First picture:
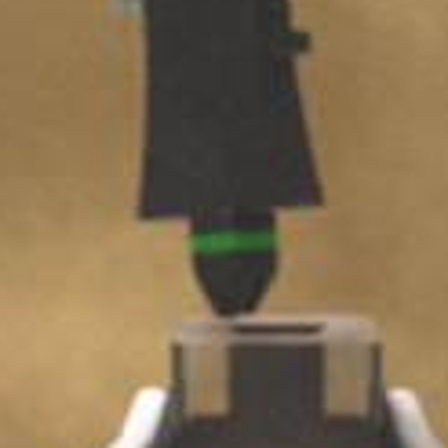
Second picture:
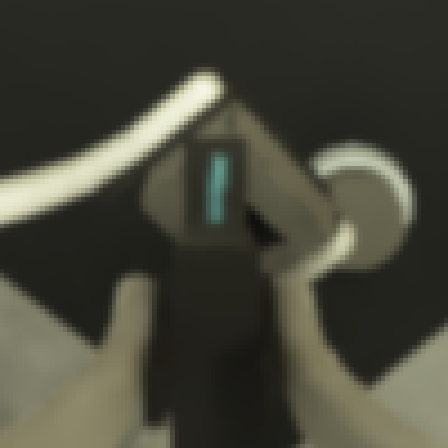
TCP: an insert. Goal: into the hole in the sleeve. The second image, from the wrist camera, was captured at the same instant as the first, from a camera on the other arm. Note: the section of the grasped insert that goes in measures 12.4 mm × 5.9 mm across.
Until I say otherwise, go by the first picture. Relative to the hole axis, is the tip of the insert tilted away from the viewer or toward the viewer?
toward
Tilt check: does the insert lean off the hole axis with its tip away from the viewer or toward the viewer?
toward
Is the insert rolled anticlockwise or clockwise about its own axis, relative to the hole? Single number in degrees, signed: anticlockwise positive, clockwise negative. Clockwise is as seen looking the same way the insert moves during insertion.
-43
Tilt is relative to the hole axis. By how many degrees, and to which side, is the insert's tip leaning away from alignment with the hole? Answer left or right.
3 degrees, right
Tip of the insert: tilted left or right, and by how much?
Right by 3°
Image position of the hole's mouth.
(276, 328)
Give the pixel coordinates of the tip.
(232, 316)
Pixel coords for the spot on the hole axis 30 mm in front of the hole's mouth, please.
(277, 101)
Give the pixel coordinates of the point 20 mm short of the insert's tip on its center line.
(223, 168)
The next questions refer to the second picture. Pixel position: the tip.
(215, 201)
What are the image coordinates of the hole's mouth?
(239, 224)
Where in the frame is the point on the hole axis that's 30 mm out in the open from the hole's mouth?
(232, 312)
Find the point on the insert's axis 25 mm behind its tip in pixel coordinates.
(214, 251)
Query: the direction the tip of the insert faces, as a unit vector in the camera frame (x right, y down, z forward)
[-0.01, -0.29, 0.96]
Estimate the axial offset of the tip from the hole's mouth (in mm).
1.6 mm
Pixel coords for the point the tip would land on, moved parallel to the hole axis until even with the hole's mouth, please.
(215, 198)
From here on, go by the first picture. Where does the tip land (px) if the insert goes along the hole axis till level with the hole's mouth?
(233, 328)
